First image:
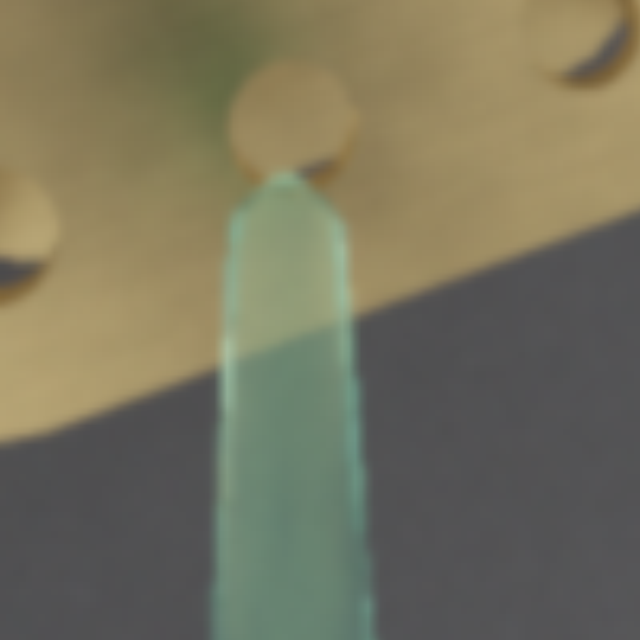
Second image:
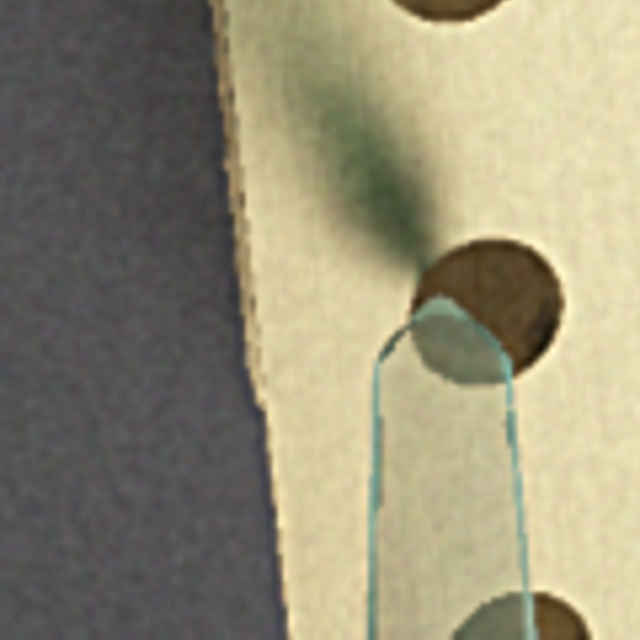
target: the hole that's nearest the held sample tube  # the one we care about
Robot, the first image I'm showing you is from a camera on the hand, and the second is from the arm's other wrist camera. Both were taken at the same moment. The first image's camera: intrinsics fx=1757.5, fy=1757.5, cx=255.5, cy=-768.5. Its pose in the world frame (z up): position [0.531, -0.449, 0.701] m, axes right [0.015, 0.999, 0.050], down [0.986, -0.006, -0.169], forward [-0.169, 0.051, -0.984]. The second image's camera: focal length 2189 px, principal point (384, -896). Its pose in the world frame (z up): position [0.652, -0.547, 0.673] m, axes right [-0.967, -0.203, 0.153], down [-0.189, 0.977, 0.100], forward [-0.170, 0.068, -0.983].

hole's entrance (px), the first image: (292, 128)
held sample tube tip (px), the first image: (285, 184)
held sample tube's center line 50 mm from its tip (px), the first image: (291, 550)
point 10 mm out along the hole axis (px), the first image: (299, 161)
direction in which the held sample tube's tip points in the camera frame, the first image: [0.01, -0.01, 1.00]
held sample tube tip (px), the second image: (440, 313)
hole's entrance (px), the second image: (486, 312)
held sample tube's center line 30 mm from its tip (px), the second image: (447, 555)
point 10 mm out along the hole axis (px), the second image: (511, 392)
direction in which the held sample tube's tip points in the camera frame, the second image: [0.01, -0.01, 1.00]
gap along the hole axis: 2.3 mm
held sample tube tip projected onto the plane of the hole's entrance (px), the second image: (435, 296)
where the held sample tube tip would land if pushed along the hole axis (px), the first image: (284, 176)

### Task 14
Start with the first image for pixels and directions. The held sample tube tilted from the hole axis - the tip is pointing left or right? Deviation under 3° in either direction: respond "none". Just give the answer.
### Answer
right

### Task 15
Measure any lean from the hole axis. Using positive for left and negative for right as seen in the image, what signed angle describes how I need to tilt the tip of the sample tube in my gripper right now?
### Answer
5°

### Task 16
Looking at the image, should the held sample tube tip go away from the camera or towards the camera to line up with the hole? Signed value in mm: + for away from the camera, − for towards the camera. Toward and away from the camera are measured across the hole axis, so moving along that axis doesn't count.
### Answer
-4.5

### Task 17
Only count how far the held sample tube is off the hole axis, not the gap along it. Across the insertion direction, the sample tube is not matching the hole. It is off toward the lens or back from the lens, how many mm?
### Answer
Back from the lens, 4.5 mm.

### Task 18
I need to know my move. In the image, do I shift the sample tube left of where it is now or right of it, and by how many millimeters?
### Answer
Right of it, 1.8 mm

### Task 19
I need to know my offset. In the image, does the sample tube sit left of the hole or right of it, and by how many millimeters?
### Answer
Left of it, 1.8 mm

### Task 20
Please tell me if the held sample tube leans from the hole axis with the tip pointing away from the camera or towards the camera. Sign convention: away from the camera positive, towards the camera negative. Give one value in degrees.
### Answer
-9

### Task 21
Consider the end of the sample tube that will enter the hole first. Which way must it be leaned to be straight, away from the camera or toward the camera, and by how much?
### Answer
Away from the camera, 9°

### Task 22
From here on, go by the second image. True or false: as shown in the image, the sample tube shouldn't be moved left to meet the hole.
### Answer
True

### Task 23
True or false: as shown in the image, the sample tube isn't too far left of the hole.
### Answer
False

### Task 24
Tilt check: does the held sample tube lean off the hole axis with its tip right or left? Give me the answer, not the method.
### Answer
right

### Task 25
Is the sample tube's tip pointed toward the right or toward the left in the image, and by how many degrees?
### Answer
Toward the right, 7°
